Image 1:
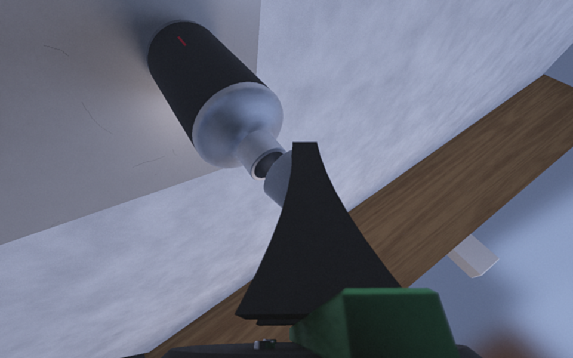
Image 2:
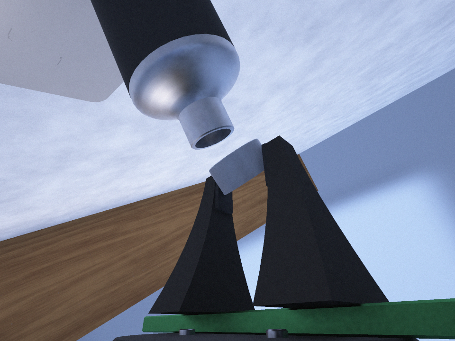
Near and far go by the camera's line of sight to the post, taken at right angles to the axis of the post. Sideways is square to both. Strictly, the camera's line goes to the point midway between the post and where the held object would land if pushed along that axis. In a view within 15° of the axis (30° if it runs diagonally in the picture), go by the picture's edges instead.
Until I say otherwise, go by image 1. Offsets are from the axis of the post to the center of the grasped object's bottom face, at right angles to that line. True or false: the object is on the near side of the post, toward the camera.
True

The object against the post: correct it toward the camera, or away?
away

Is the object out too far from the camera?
No

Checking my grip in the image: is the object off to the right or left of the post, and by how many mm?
Right, 3 mm

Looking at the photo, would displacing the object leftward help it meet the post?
Yes

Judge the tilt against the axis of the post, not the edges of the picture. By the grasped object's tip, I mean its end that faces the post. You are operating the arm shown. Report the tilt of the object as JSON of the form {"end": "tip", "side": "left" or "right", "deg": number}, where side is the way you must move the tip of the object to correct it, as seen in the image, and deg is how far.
{"end": "tip", "side": "right", "deg": 10.9}

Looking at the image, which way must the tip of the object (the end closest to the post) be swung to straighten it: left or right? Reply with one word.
right
